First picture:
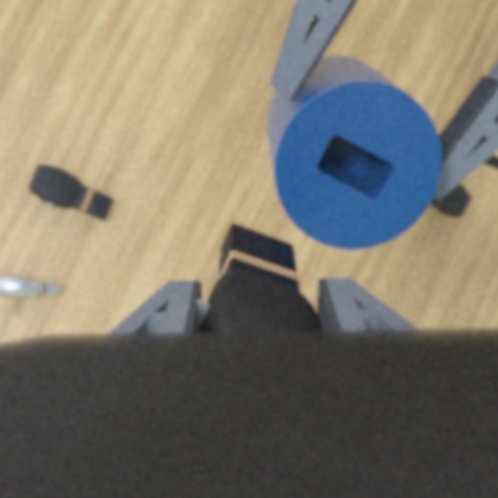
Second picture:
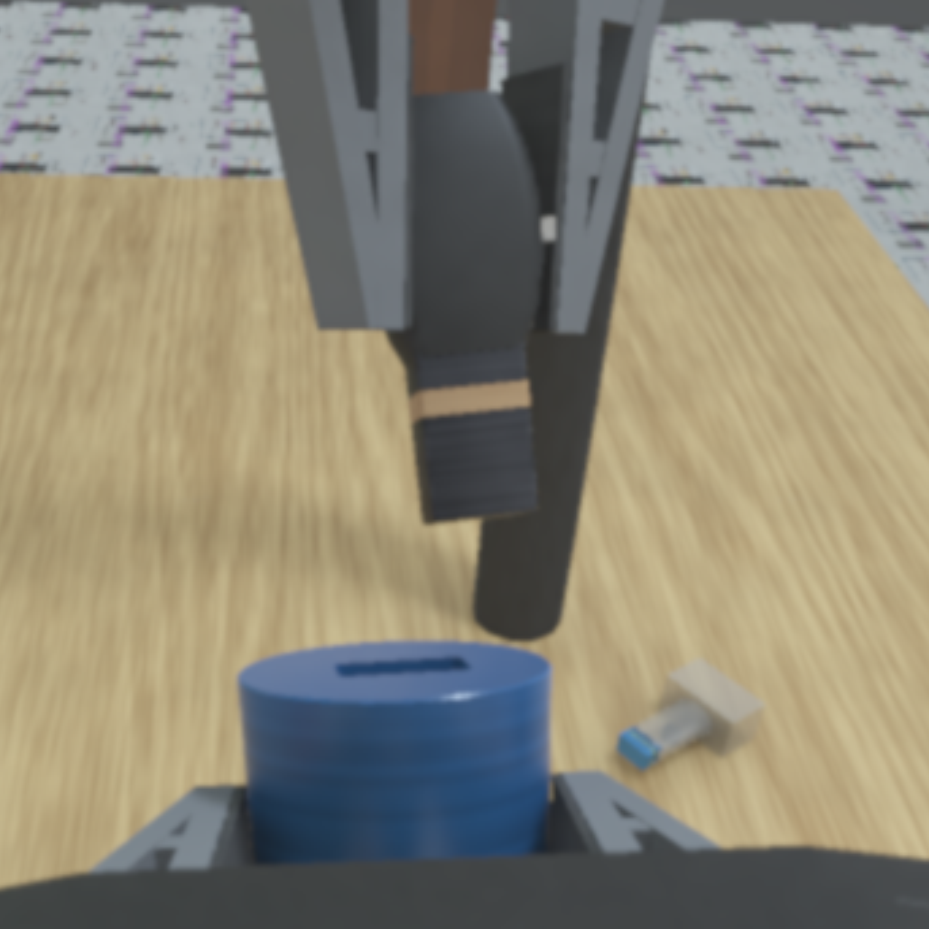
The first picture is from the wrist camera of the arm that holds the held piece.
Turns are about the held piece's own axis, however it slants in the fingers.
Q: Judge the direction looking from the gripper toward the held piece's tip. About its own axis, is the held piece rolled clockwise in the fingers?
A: Yes
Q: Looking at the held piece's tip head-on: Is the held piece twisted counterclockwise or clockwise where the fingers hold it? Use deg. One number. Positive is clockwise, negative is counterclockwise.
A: -23
